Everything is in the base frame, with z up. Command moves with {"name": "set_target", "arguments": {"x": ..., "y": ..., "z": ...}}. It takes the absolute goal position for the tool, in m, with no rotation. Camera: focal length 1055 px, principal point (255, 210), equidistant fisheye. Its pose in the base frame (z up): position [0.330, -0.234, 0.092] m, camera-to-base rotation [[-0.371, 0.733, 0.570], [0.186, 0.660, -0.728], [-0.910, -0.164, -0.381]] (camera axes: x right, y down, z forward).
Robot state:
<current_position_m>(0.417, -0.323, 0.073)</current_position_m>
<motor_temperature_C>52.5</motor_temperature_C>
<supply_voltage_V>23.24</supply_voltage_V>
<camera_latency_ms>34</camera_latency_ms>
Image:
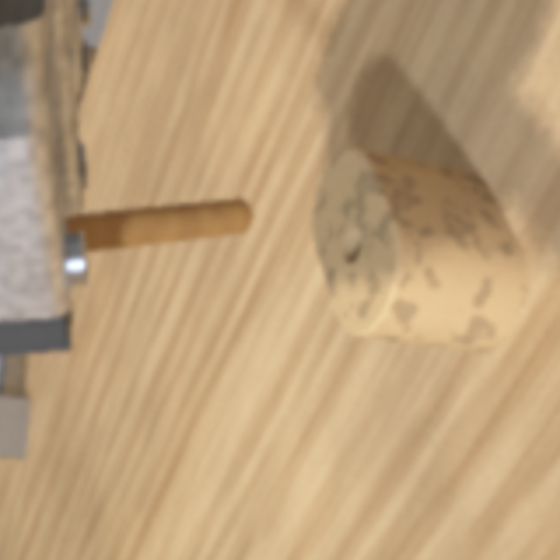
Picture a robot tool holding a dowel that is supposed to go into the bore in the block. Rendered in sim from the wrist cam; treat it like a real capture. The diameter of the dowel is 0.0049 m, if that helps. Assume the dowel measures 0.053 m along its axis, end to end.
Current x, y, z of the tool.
(0.417, -0.323, 0.073)
